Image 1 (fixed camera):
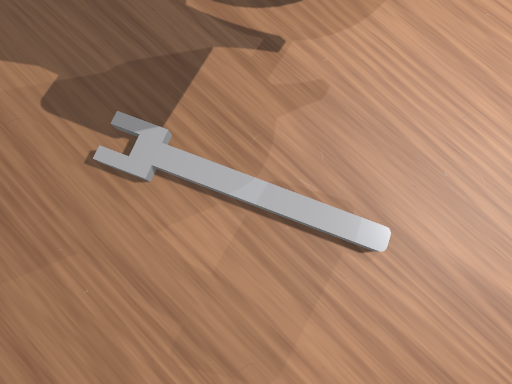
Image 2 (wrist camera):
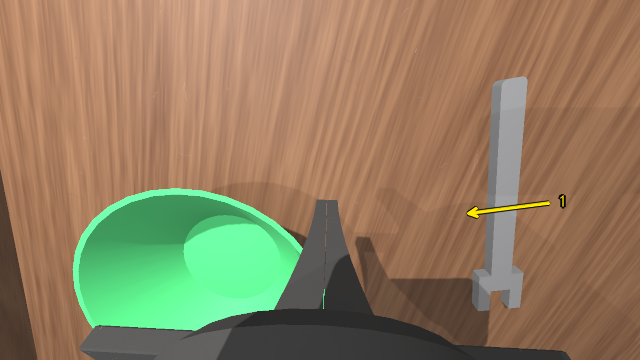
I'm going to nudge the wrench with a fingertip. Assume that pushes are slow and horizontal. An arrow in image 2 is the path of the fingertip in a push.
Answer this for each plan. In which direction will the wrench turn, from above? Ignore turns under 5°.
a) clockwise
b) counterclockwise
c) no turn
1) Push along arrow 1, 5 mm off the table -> b
